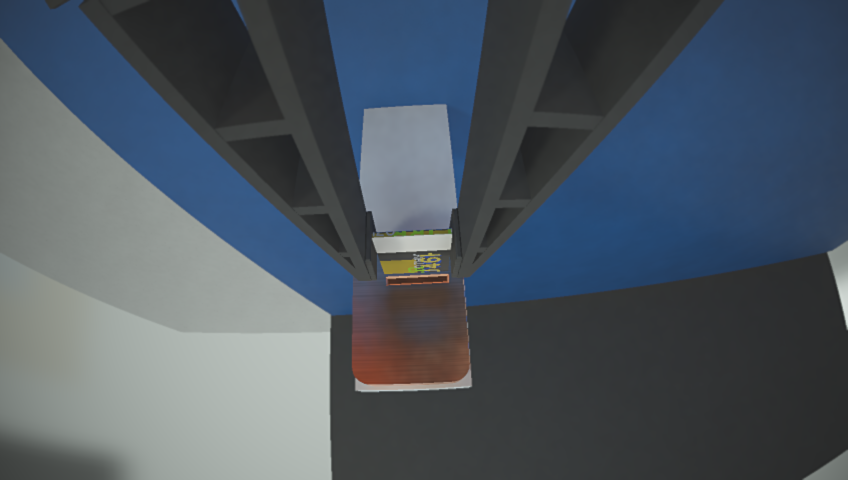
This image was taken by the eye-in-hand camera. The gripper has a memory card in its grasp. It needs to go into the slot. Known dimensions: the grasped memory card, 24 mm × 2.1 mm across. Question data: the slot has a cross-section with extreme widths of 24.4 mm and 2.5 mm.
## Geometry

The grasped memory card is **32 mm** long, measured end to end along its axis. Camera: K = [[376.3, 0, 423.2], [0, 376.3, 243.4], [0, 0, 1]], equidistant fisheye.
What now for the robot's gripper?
It's lined up and straight, so push it straight in.
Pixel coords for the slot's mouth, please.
[417, 279]
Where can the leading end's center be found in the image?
[416, 270]
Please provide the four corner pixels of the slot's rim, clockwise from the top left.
[387, 278], [447, 275], [447, 281], [387, 283]
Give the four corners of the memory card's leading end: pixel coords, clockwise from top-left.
[384, 269], [447, 266], [448, 271], [384, 274]
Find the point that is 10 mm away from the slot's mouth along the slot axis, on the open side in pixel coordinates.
[416, 271]
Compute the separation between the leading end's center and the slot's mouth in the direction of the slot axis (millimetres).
11 mm
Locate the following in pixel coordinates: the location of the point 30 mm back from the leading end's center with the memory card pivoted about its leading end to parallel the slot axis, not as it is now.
[412, 236]
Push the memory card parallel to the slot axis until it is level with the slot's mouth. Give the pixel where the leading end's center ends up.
[417, 279]
